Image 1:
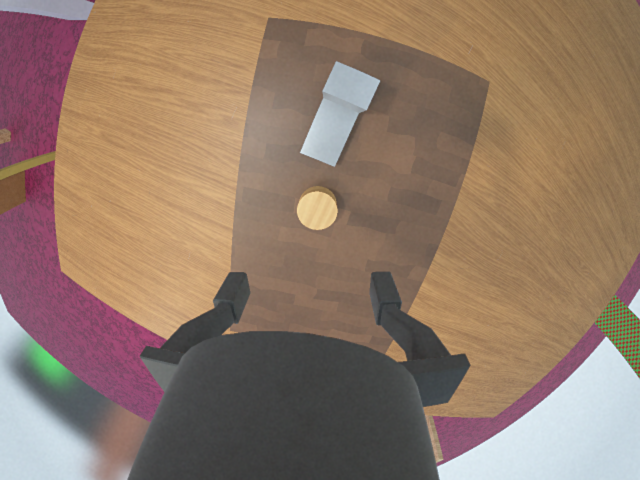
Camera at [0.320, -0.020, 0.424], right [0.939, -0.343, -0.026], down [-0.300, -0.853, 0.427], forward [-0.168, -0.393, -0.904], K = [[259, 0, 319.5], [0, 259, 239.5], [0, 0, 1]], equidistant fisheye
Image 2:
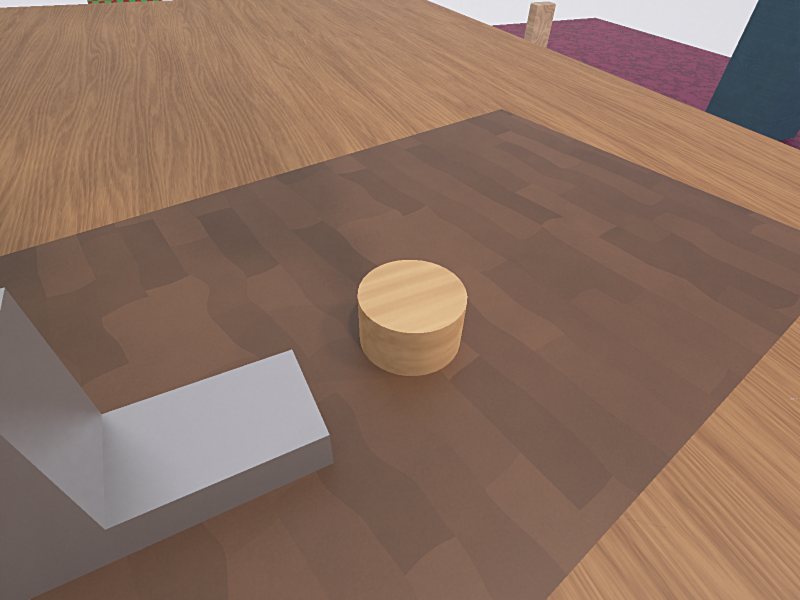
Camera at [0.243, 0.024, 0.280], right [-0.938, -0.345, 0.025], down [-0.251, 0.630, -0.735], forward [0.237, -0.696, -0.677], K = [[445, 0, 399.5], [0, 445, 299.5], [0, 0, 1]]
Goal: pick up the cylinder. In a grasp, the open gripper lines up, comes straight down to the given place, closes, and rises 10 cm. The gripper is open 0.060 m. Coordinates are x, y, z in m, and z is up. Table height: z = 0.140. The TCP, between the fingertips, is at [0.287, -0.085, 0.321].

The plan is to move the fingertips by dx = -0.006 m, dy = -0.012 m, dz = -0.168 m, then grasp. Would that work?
Yes

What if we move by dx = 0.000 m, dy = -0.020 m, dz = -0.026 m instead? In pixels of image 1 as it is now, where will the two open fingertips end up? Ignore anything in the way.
[274, 285] and [372, 284]

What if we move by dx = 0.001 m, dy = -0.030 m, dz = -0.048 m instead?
[287, 277] and [372, 276]
